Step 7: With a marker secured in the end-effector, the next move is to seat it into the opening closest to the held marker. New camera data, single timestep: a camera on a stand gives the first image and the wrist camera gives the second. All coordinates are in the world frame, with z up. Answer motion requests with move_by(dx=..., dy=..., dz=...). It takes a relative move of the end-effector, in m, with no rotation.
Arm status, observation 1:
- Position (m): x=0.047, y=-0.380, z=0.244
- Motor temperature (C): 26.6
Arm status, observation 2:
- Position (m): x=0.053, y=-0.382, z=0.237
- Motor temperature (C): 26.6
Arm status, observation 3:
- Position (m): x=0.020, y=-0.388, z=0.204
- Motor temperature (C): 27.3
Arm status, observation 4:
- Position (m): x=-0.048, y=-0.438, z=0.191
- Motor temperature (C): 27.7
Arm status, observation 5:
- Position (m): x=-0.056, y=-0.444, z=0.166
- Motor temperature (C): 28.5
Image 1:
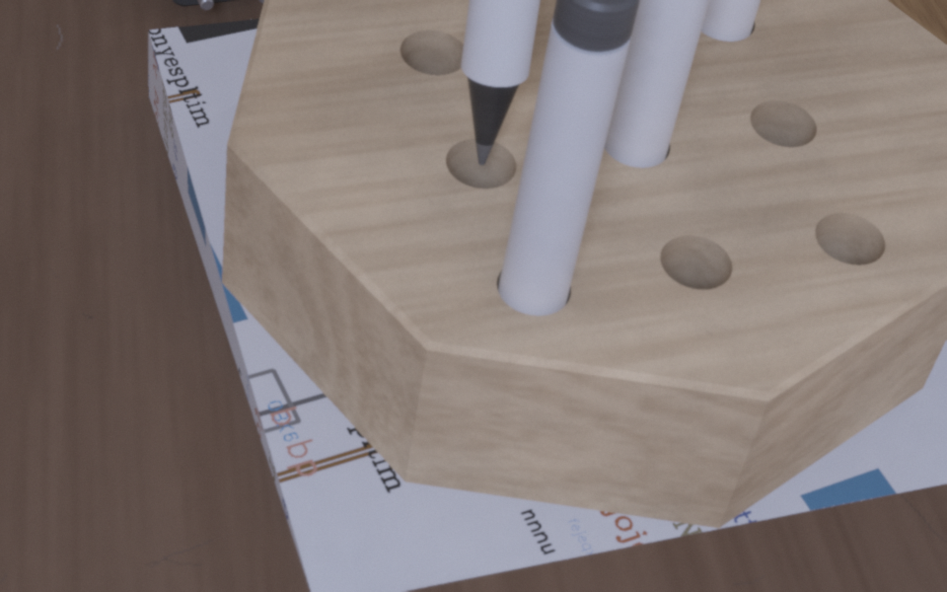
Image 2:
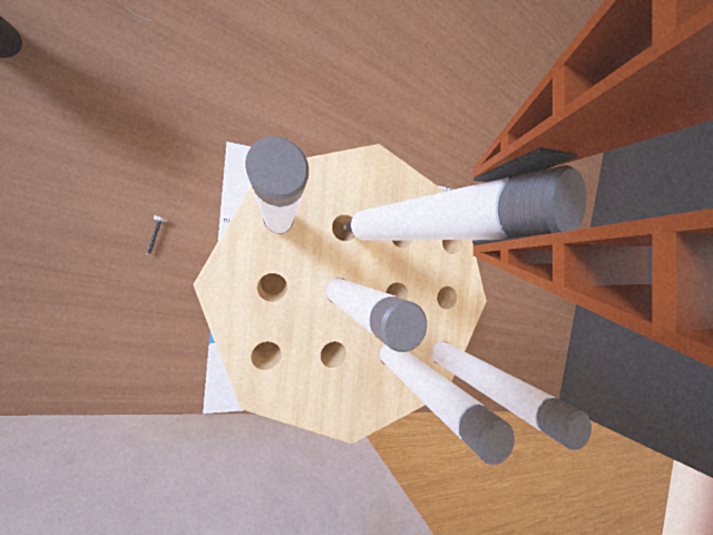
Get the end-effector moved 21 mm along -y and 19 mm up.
move_by(dx=0.000, dy=-0.021, dz=0.019)
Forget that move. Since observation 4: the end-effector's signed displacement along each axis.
x=-0.008, y=-0.006, z=-0.025
